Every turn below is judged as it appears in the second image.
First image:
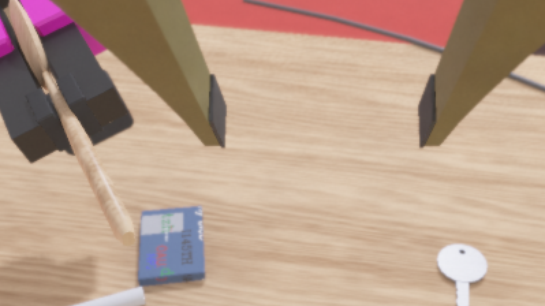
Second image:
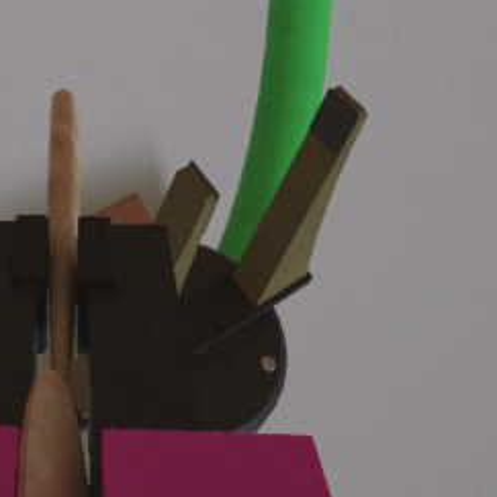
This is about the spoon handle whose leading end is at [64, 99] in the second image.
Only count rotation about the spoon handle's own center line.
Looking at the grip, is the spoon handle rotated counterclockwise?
yes
